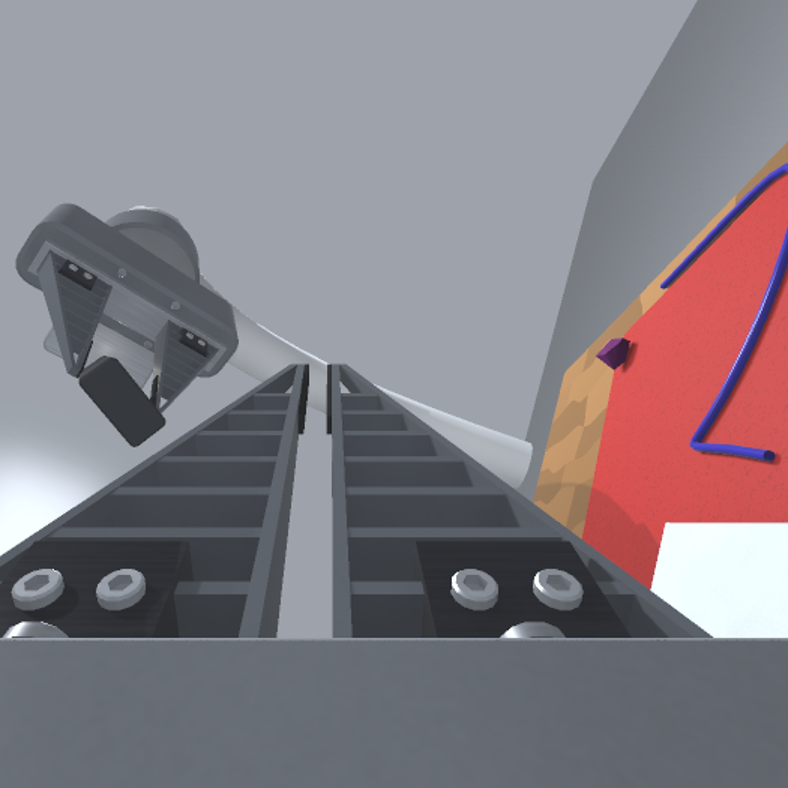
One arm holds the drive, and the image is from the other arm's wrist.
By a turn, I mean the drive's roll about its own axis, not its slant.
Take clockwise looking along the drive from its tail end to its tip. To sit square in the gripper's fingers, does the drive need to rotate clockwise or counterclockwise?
clockwise
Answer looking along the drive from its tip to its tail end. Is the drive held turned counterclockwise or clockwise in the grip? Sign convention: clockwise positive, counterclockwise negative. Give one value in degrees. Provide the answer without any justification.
24
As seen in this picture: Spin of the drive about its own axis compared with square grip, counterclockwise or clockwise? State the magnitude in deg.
24° clockwise
